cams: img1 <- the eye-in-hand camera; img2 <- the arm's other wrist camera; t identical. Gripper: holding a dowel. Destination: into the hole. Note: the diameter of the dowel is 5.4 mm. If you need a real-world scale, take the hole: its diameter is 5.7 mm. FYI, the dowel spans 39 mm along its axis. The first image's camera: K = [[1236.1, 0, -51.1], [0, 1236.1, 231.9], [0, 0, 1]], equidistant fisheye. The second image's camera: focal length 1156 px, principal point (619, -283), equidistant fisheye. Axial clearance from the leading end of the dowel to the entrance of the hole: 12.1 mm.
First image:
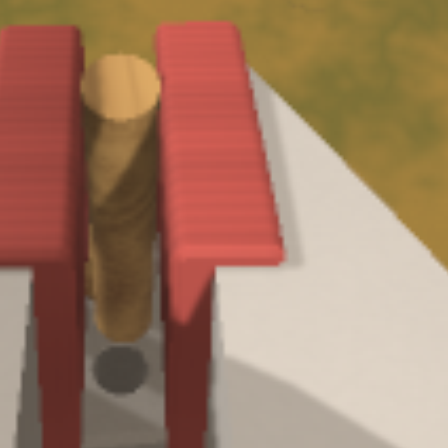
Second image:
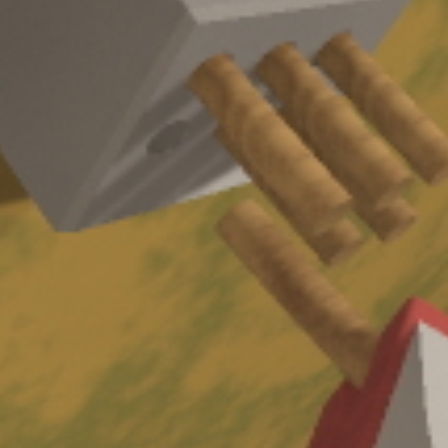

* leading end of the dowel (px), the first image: (123, 317)
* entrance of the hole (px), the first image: (120, 369)
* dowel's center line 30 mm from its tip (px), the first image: (121, 155)
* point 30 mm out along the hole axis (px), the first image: (145, 214)
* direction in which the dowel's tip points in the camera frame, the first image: [0.13, 0.46, 0.88]
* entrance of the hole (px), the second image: (168, 138)
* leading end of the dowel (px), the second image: (236, 217)
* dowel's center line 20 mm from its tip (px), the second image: (361, 354)
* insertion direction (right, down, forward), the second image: [-0.72, -0.58, 0.39]
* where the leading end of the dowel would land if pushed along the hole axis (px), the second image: (169, 134)
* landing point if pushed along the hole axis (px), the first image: (115, 371)
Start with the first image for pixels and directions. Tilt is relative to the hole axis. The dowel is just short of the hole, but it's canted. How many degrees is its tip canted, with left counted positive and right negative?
-4°
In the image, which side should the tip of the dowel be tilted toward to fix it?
Left
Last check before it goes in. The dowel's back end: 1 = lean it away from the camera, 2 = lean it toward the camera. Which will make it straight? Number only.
1
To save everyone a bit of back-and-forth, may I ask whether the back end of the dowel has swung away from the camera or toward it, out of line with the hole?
Toward
